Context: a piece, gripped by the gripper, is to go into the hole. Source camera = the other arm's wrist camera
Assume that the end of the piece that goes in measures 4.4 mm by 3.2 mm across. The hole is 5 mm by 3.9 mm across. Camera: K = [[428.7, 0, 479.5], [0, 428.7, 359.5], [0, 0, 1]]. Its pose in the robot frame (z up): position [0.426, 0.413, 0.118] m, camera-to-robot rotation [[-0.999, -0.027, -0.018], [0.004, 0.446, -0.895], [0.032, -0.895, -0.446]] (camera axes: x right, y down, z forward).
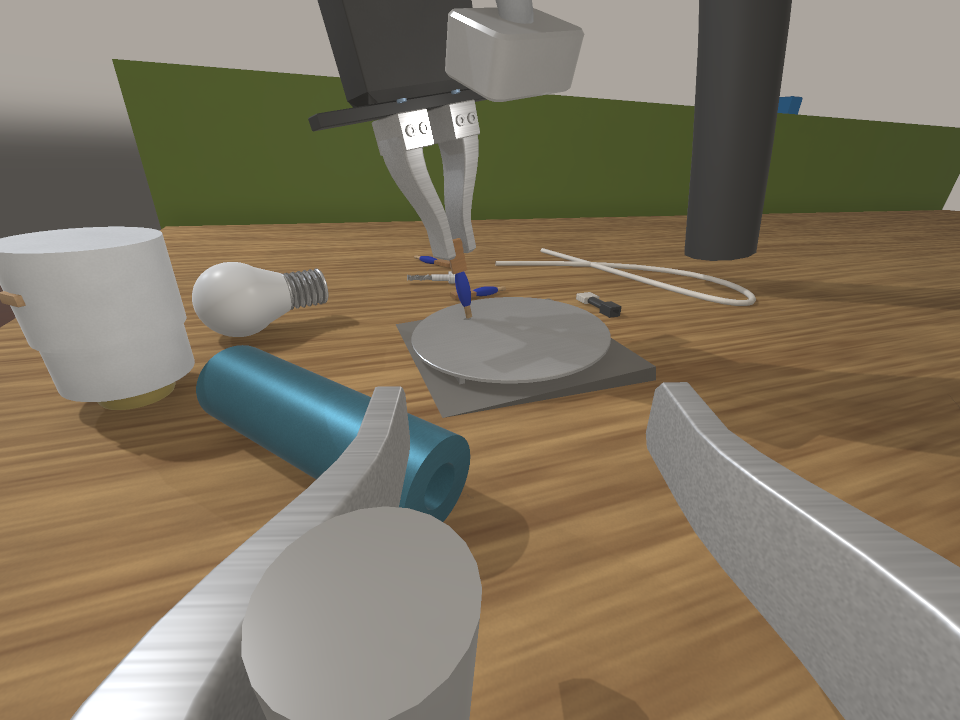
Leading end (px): [469, 317]
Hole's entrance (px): [467, 318]
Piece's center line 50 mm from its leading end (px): [454, 244]
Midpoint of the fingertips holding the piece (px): [455, 255]
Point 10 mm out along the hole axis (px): [466, 305]
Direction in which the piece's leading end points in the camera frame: [0.17, 0.84, 0.51]
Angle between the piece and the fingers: 3°
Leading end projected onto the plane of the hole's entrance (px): [469, 319]
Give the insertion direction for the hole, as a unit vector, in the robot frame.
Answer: [-0.07, -0.03, -1.00]
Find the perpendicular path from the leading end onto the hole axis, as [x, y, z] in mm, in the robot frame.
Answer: [1.5, -0.4, -0.1]
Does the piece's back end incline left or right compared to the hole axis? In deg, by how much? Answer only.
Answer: Left, 8°
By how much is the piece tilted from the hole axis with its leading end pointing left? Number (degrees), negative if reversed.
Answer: -8
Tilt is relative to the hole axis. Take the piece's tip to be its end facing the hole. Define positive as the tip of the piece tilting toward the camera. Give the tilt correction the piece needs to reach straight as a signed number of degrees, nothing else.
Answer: 3
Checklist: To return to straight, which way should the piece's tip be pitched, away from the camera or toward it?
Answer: The tip should be pitched 3° toward the camera.
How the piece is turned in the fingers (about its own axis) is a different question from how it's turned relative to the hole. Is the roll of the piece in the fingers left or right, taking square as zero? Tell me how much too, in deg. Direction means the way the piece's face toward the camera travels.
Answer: Unclear from this view: probably between 43° left and 29° right. A closer look or another angle would help.
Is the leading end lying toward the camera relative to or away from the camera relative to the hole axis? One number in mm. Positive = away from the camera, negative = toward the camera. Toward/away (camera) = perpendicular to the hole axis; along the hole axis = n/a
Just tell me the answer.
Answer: -0.4
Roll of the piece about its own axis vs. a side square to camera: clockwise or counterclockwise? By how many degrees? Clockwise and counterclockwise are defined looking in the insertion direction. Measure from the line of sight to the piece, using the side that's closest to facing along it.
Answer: Unclear from this view: somewhere between 22° clockwise and 50° counterclockwise. A closer look or another angle would help.
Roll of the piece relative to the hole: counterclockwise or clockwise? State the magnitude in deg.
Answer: Can't tell exactly from this view: somewhere between 30° clockwise and 41° counterclockwise. I'd look again from closer, or from another side.
